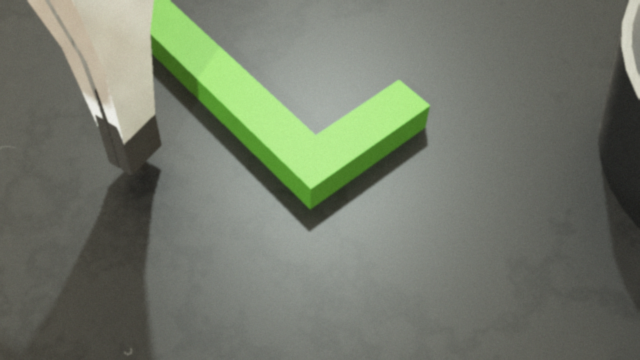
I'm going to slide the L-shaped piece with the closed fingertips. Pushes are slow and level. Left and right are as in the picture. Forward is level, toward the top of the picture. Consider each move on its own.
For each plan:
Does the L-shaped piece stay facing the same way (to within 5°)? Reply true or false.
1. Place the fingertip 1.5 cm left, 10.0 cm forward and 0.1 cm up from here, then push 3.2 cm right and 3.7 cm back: true
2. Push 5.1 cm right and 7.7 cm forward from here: false
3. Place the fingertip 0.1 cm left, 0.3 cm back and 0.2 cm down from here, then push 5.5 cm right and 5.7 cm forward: false
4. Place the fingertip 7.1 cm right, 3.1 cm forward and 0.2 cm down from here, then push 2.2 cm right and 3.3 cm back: false
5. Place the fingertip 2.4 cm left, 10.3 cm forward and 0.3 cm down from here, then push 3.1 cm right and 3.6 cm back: true
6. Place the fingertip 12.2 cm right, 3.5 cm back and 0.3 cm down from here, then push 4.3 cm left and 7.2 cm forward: false
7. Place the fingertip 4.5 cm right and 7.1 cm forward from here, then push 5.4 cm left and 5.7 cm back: false
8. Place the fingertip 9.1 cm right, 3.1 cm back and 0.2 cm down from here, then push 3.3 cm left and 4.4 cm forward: true
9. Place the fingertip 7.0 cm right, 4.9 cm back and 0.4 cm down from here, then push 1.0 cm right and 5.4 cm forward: false
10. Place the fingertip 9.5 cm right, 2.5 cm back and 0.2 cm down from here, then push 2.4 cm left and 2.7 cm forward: true
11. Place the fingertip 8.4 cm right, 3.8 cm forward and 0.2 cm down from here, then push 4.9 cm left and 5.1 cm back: false
